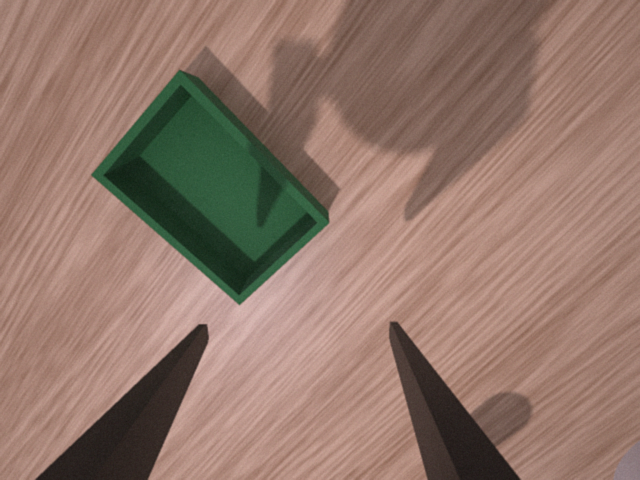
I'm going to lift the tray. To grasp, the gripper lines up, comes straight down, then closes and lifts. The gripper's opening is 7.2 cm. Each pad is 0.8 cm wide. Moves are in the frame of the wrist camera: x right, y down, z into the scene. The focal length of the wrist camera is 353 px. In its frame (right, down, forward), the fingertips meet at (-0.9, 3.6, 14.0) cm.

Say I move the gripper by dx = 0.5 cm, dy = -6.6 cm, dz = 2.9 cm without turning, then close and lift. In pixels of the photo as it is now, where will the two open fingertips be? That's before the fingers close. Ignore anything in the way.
(237, 178) and (387, 176)

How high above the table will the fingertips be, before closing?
1.5 cm

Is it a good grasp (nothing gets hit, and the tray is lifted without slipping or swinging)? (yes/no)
yes

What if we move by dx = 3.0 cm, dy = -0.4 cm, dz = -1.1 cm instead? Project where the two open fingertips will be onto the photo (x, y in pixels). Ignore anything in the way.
(279, 328) and (476, 325)

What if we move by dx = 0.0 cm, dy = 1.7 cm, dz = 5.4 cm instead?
(239, 336) and (369, 335)
